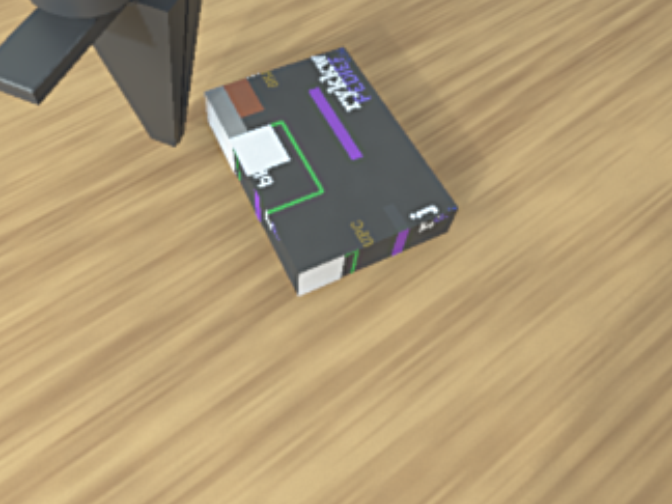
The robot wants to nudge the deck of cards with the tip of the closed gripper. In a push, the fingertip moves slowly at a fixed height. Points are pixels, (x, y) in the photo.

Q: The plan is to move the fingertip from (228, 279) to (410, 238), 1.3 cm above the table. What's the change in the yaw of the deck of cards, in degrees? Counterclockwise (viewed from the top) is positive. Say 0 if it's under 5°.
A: 39
